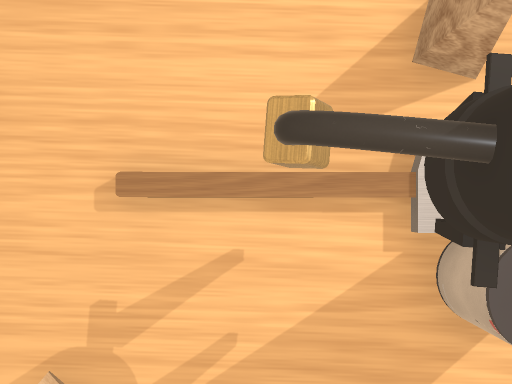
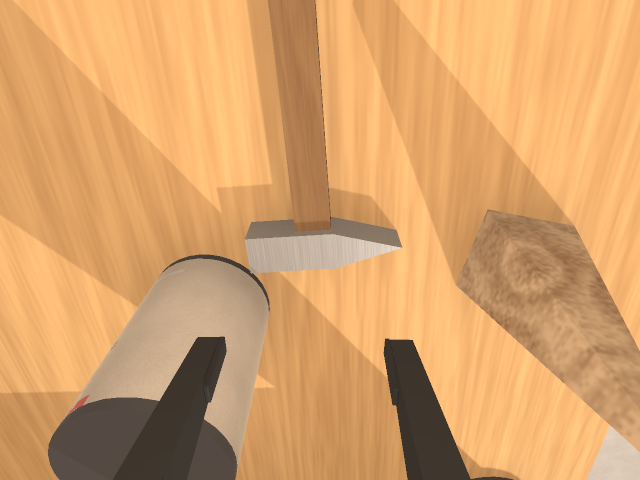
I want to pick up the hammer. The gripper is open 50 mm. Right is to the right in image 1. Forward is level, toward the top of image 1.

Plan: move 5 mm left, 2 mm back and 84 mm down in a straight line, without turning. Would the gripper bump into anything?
No.
